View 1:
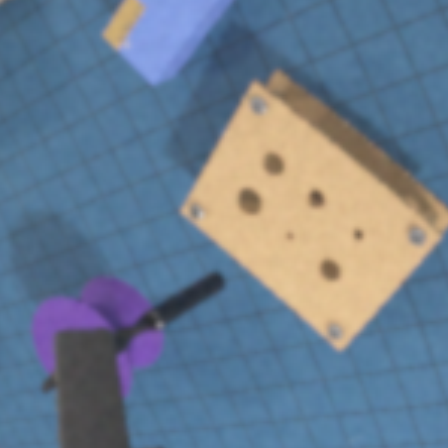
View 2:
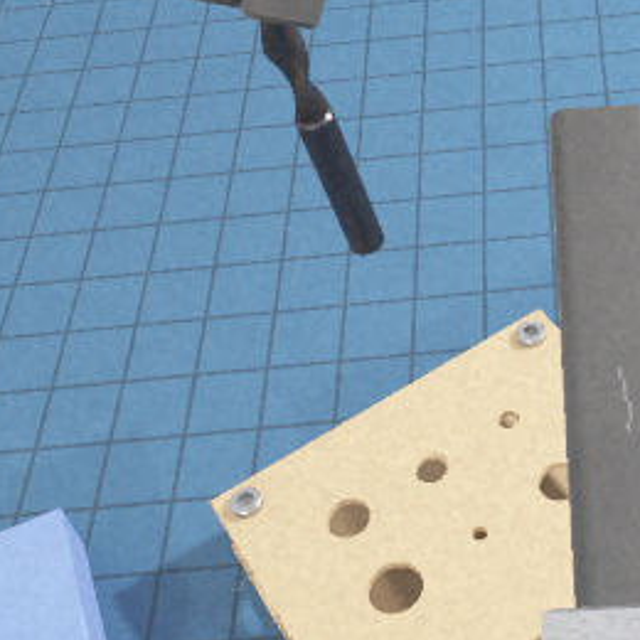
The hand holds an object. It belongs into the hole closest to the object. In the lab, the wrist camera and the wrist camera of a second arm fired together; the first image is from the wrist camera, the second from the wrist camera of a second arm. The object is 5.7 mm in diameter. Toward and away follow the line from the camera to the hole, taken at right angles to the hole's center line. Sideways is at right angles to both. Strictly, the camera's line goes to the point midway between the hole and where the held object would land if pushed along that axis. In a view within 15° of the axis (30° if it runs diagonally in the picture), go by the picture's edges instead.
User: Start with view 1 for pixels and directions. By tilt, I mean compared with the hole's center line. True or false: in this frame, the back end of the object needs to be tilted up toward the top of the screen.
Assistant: False
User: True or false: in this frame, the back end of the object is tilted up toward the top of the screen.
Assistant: True
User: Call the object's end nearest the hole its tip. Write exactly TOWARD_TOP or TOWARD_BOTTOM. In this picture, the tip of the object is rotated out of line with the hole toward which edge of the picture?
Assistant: TOWARD_BOTTOM
